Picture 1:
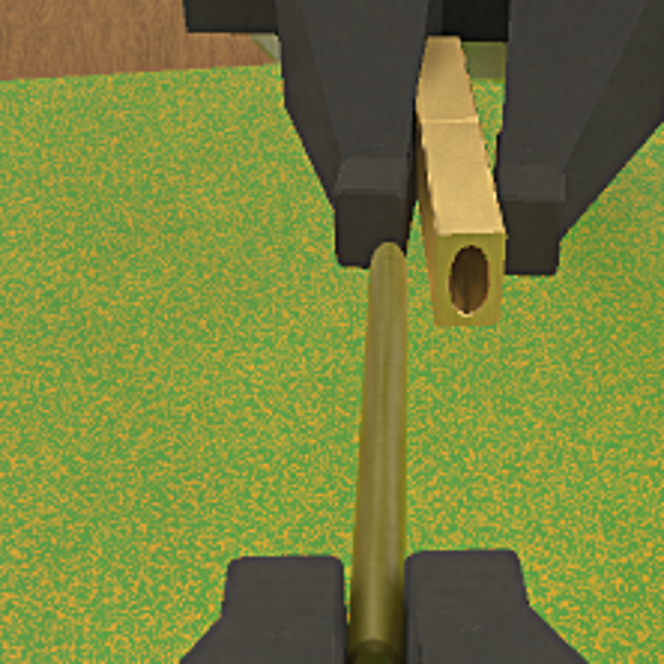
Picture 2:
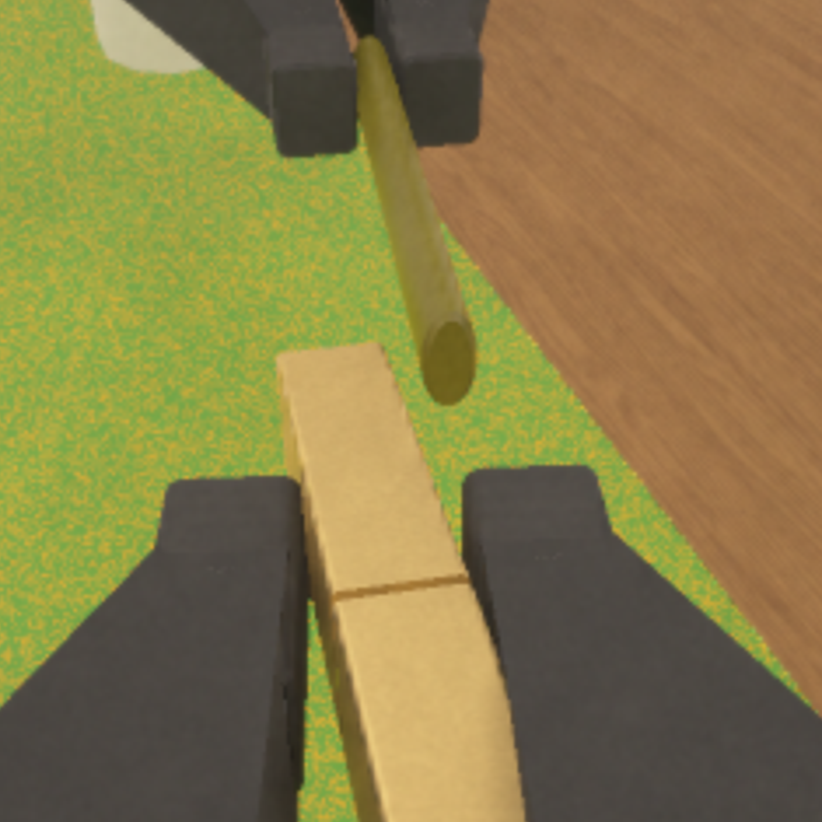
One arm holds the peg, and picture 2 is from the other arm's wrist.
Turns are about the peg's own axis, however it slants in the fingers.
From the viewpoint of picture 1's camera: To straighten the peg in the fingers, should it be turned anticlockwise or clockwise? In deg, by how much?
0 degrees
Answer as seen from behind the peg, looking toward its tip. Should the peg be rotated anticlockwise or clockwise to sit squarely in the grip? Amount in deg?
0 degrees
